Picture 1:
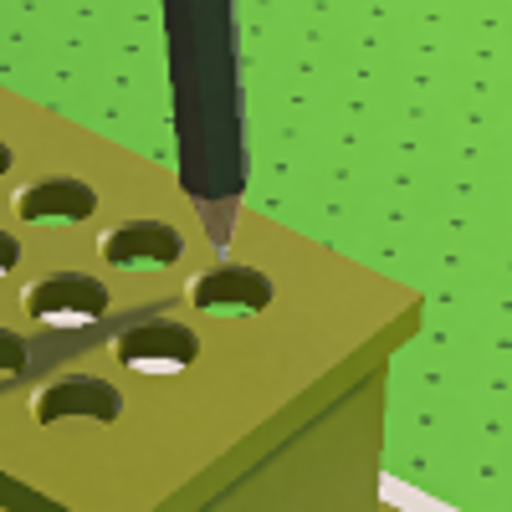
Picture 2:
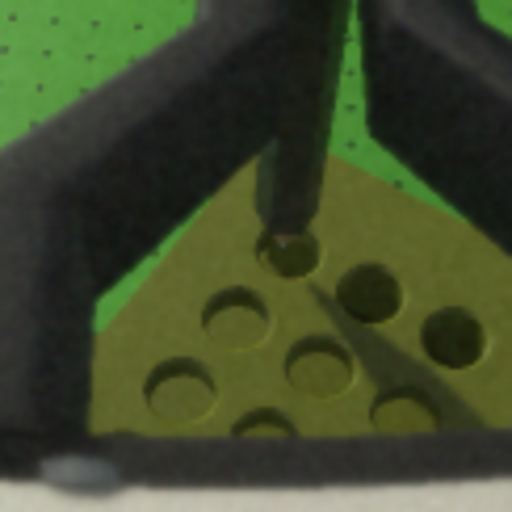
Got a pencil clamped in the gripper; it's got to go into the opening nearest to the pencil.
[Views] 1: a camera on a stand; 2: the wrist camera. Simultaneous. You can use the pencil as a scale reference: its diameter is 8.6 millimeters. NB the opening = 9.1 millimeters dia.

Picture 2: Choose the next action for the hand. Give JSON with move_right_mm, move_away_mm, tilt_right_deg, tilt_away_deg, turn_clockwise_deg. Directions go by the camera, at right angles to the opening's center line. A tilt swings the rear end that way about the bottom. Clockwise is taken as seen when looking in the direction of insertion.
{"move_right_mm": 1.4, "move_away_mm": 1.1, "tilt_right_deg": 0, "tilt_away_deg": 5, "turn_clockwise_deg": 0}
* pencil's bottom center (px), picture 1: (223, 258)
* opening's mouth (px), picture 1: (229, 290)
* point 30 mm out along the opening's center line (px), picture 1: (234, 72)
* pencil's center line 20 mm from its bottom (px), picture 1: (210, 112)
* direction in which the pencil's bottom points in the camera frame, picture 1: [0.04, 0.74, 0.67]
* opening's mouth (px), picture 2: (290, 249)
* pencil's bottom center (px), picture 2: (281, 243)
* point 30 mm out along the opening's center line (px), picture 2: (304, 134)
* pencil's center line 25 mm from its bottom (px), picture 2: (291, 162)
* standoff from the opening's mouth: 4 mm
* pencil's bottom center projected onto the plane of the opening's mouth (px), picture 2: (280, 255)
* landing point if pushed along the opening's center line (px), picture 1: (222, 282)
